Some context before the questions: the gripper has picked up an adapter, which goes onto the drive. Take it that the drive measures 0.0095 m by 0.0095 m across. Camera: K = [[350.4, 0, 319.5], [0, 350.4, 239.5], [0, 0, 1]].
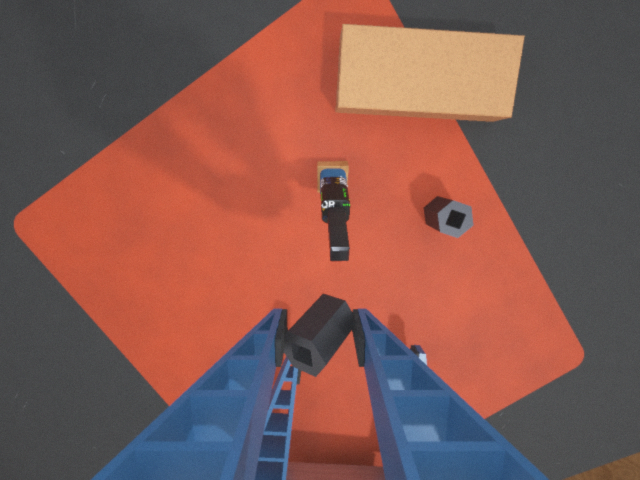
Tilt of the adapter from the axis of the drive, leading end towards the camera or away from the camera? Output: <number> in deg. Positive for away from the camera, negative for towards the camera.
12

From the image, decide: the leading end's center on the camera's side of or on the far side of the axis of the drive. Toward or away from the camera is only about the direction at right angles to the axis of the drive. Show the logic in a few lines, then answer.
Leading end at (335, 313), drive at (339, 256)
Gap along the axis ≈ 22.7 mm
Pushed straight on, it lands at (333, 278)
Its miss has a component of 22.2 px away from the camera
Scale that way ≈ 1.41 px/mm
Offset = 22.2 / 1.41 = 15.7 mm
=> far side

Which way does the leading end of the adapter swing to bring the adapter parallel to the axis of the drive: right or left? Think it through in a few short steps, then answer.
Leading end at (335, 313)
20 mm back along its center line: (312, 341)
If it were straight, that would be at (338, 351)
The difference has a component of 24.7 px left
At about 2.33 px/mm, that's 24.7 / 2.33 = 10.6 mm
Its tail end leans asin(10.6 / 20) = 32° that way, so its leading end points right
=> left

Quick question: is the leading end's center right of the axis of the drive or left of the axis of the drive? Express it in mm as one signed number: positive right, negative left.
-4.3

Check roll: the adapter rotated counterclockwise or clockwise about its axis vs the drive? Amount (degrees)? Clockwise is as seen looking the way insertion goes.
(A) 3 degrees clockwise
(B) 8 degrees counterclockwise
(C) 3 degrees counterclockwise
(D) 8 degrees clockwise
B
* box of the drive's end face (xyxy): [331, 249, 348, 261]
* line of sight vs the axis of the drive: 43 degrees
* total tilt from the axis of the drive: 34 degrees
